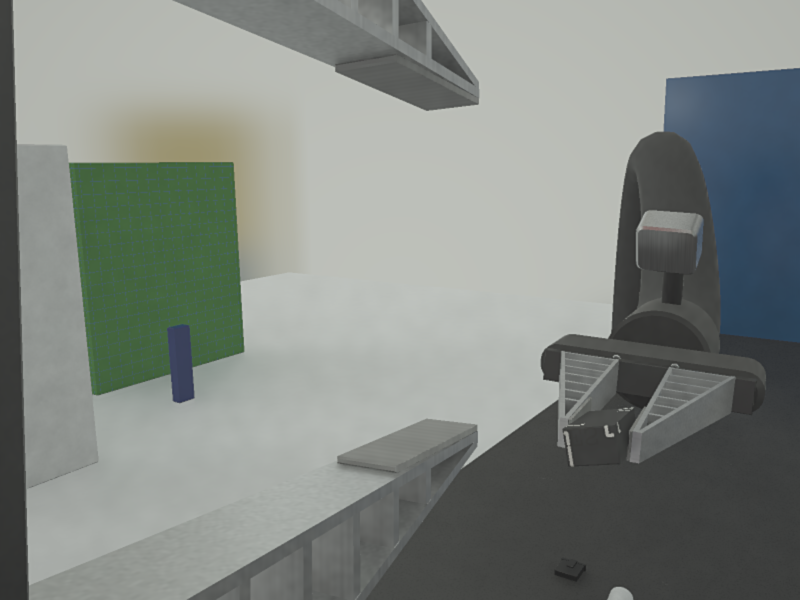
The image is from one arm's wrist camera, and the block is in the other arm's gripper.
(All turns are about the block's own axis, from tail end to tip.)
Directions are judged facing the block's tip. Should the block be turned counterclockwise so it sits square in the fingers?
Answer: no
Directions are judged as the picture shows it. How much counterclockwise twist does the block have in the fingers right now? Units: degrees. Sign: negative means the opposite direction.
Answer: 16
